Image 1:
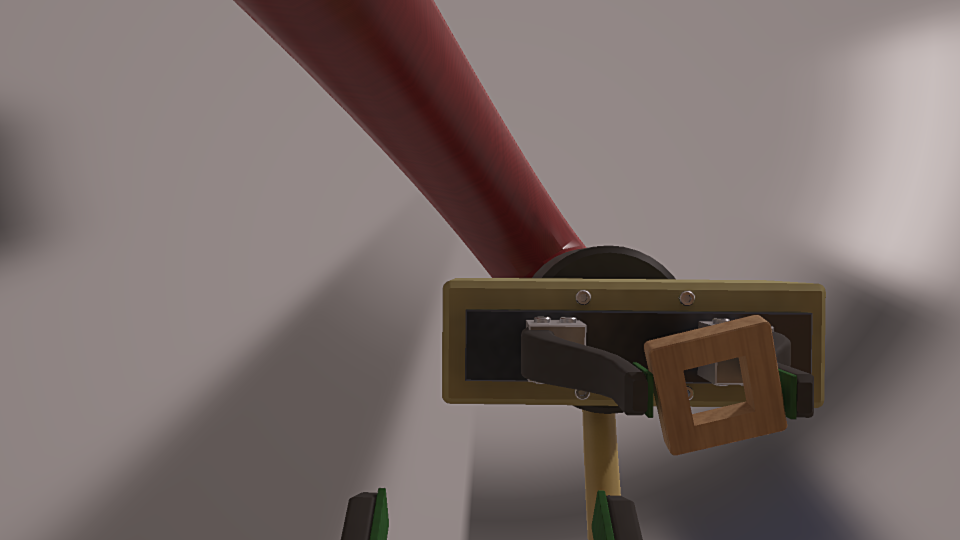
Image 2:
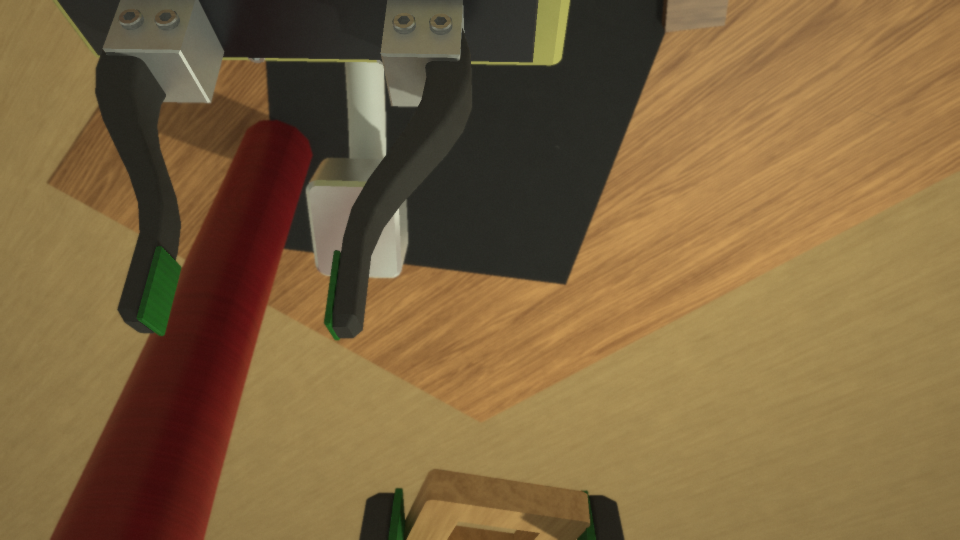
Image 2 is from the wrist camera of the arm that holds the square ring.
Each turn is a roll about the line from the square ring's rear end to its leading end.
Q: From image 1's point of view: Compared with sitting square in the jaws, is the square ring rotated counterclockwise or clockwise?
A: Counterclockwise
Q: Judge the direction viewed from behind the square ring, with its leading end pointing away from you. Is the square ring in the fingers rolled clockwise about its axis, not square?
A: Yes
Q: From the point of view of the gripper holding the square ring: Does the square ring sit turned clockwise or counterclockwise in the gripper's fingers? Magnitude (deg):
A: 15 degrees clockwise
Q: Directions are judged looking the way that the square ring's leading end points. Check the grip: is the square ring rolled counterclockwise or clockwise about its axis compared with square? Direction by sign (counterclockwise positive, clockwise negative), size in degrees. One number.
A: -15
